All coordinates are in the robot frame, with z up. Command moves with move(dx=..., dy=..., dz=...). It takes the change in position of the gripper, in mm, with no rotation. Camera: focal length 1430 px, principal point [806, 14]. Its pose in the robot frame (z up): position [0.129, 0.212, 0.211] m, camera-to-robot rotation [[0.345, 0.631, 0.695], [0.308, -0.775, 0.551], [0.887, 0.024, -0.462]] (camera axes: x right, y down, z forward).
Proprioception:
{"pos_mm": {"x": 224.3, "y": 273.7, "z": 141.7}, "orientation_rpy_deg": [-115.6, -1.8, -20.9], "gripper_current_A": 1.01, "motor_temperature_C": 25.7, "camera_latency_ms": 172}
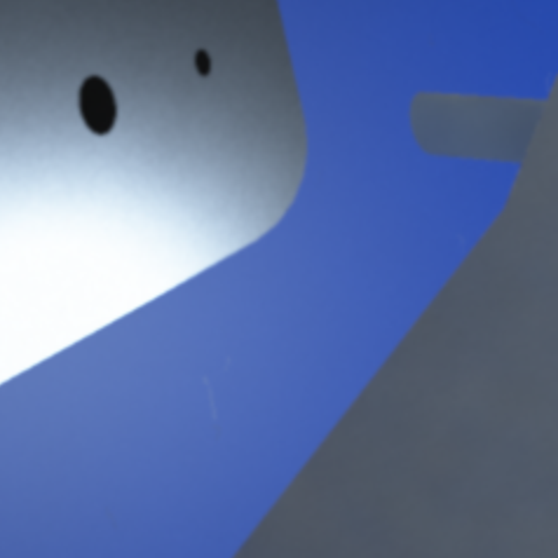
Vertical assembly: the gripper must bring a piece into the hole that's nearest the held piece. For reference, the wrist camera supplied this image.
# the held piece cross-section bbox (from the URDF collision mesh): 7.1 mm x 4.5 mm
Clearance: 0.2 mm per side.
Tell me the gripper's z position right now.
141.7 mm
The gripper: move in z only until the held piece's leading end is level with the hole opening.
move(dx=0.0, dy=0.0, dz=-54.3)
